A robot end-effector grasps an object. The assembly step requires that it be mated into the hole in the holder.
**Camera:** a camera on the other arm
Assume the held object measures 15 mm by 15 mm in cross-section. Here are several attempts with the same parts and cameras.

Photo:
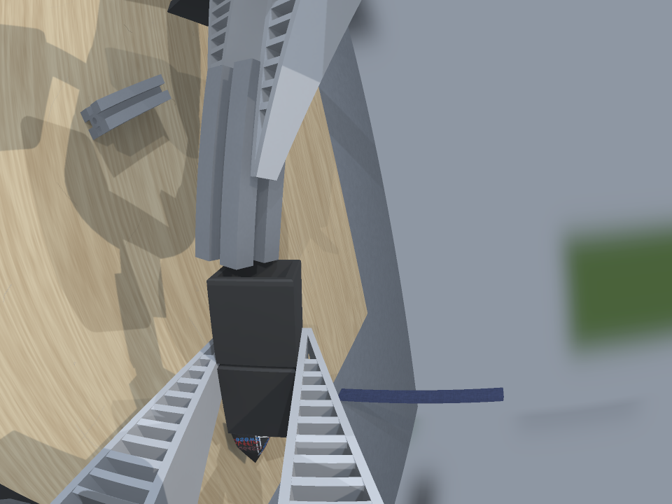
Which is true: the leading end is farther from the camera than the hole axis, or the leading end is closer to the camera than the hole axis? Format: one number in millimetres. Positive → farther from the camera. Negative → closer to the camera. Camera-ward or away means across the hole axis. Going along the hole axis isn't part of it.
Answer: 5

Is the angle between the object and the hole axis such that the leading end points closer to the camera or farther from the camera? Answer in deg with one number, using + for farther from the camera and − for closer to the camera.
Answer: 1.4

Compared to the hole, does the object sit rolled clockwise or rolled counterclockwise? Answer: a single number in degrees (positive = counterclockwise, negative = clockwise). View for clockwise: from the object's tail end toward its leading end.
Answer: -30.9
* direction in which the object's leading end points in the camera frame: [-0.09, 0.97, 0.21]

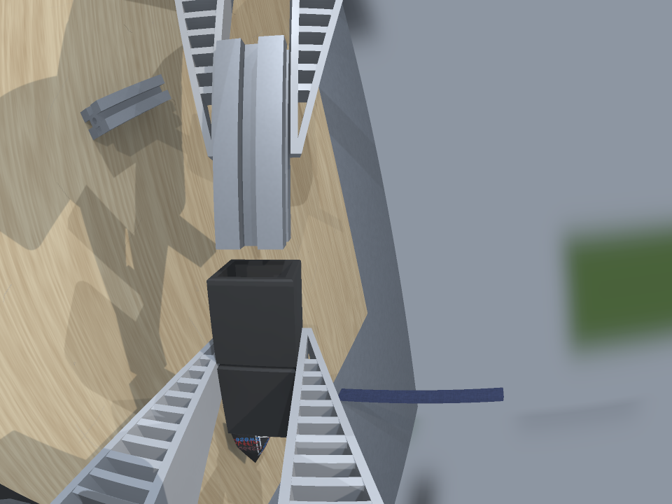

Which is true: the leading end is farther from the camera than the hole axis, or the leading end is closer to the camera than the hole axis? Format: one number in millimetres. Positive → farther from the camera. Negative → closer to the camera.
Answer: 0

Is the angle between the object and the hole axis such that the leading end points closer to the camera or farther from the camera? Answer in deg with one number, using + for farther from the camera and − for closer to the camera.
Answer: -0.2

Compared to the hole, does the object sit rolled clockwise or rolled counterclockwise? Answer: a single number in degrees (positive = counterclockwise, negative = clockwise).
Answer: 0.0
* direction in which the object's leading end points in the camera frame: [0.00, 0.98, 0.20]

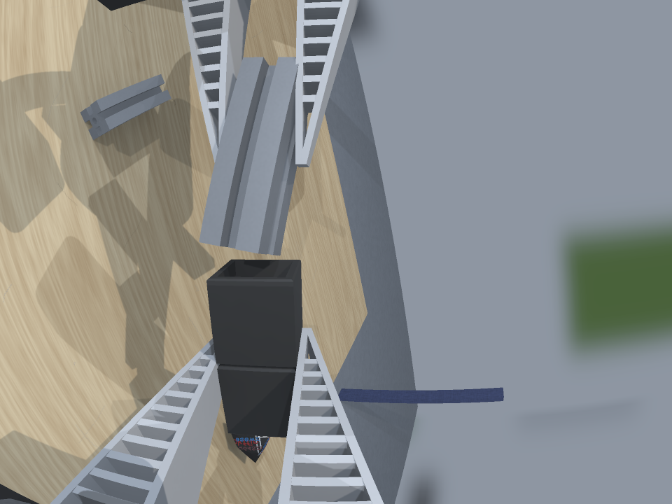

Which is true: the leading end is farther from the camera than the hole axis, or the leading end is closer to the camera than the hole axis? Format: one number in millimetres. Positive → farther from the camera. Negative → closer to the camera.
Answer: 1

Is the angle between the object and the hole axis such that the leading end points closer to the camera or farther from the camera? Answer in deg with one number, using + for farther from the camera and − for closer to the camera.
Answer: -9.7

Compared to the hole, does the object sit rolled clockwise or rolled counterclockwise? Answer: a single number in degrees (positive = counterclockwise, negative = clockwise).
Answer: -11.2
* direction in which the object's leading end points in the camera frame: [-0.18, 0.98, -0.01]

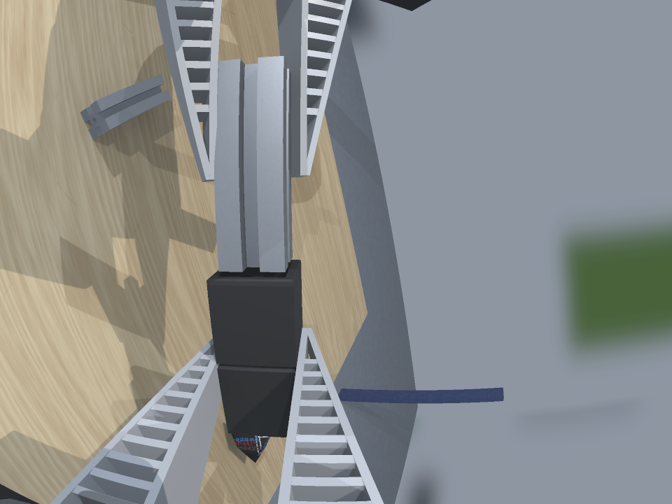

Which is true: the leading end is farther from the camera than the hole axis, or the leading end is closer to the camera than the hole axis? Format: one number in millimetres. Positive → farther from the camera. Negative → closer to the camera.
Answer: 0

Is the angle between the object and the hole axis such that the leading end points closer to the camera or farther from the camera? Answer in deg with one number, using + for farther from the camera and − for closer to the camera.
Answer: 0.0

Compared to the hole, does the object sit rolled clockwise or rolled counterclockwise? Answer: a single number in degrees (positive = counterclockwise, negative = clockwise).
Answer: 0.0
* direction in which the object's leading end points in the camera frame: [0.00, 0.98, 0.21]

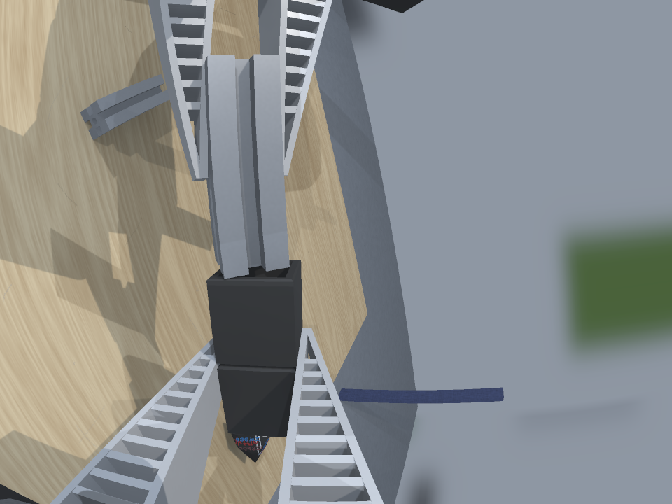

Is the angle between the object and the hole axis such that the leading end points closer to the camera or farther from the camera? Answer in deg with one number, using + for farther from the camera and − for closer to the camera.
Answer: 5.8

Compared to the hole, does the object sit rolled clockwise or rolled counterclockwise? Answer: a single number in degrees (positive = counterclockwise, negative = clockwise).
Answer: 25.3
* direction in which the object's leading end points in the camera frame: [0.03, 0.95, 0.31]

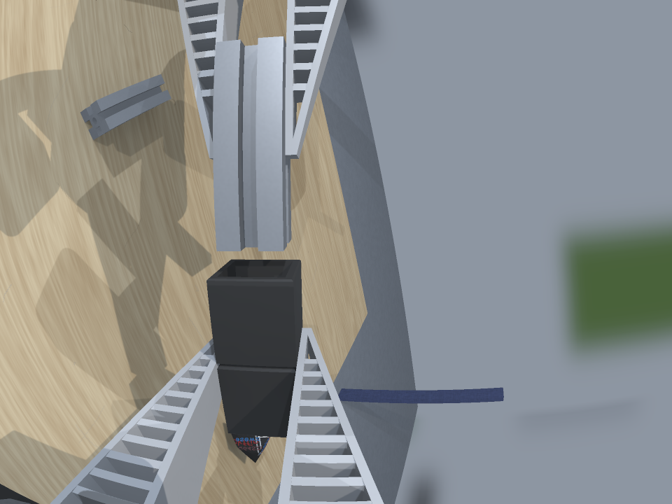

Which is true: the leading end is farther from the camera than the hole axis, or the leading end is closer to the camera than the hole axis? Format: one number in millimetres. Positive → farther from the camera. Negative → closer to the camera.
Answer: 0

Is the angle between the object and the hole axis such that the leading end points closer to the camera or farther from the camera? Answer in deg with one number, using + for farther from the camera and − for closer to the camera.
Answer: 0.0

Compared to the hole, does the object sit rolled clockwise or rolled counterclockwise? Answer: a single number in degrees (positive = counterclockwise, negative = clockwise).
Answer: 0.0
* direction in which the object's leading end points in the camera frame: [0.00, 0.98, 0.21]

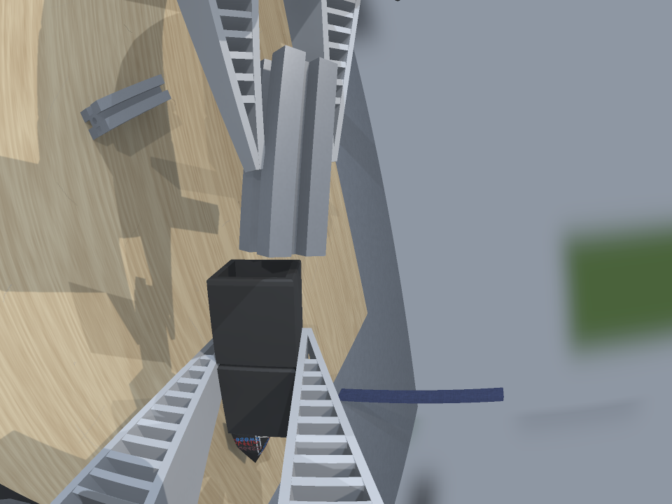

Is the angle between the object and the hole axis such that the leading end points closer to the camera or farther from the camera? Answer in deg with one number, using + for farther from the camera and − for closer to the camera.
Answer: -5.4
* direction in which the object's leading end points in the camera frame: [-0.06, 0.99, 0.10]
